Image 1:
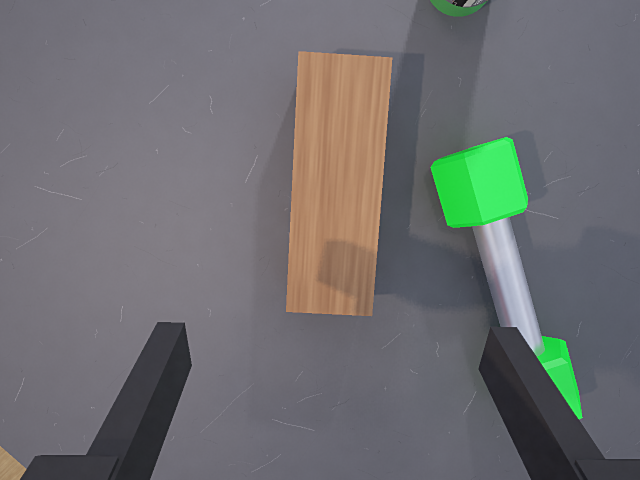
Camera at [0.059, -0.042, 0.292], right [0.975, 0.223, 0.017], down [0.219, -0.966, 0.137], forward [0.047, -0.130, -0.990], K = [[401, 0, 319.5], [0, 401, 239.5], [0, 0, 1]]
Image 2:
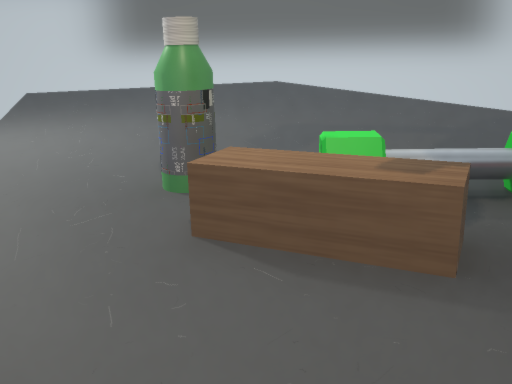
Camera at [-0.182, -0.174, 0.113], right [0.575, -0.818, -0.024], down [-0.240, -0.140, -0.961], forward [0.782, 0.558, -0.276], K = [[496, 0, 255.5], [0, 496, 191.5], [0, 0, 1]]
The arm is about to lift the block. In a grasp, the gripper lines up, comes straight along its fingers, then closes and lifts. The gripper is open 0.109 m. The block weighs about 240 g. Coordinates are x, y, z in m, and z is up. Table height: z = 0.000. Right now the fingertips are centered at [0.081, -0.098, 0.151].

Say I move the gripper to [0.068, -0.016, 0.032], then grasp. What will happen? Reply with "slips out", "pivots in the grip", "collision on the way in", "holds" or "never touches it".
holds

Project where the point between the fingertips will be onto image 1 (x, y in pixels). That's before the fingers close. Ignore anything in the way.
[336, 147]

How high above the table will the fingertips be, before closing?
0.032 m

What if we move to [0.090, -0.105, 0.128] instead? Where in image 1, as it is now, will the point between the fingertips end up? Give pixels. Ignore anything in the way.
[350, 344]

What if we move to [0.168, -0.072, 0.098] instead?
[512, 291]
